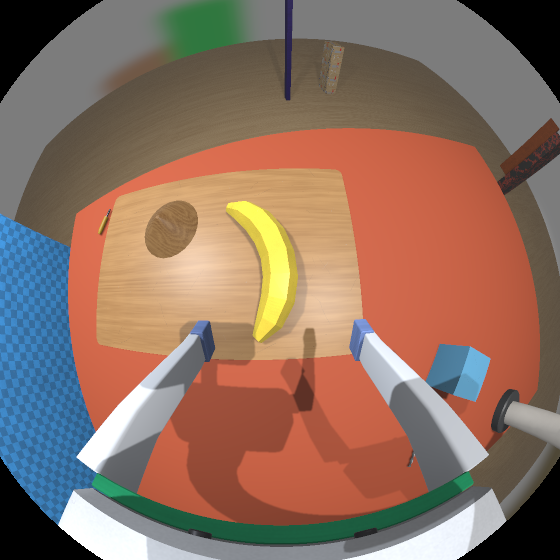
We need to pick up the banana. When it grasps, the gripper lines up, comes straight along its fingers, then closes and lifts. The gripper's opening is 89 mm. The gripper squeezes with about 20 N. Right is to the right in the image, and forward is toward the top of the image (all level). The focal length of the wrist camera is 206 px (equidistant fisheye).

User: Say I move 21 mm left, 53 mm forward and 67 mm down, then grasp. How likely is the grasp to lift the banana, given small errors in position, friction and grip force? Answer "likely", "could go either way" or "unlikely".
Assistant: could go either way
